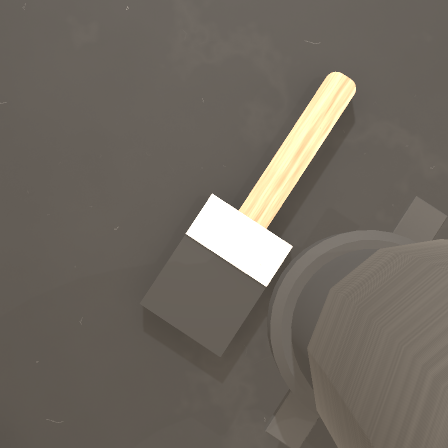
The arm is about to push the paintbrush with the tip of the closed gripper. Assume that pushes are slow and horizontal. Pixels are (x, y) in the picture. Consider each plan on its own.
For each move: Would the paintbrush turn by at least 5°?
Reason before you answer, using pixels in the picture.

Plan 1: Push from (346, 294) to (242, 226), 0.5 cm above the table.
Center of mass: (246, 229)
The line of the push goes through the center of mass.
That leaves almost no lever to turn it.
Answer: No

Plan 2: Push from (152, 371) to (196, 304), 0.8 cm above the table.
Center of mass: (246, 229)
The line of the push goes through the center of mass.
That leaves almost no lever to turn it.
Answer: No

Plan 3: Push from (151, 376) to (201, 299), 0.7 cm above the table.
Center of mass: (246, 229)
Looking along the push, its line passes 0.1 cm right of the center of mass.
That leaves almost no lever to turn it.
Answer: No
